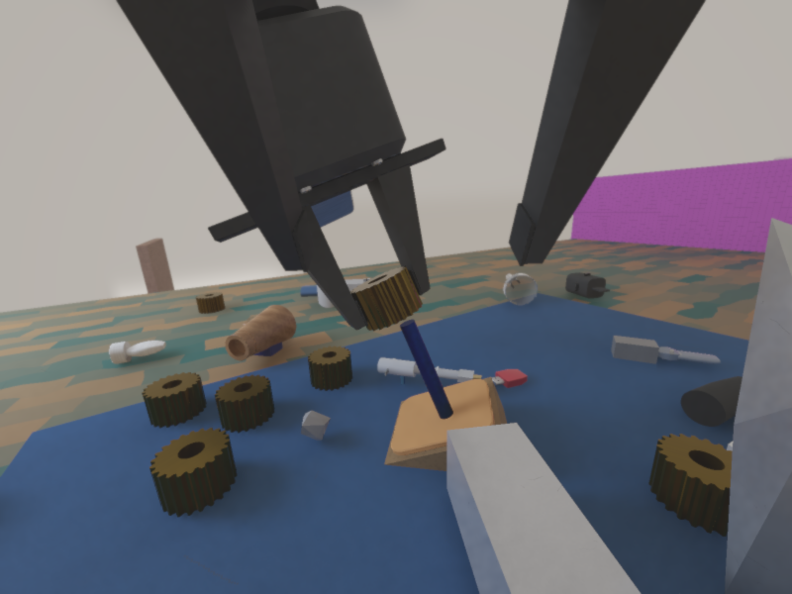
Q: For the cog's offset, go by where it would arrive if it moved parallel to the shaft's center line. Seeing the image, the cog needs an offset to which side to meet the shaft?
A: The right
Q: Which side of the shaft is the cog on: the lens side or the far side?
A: the far side
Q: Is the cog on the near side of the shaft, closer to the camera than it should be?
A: No
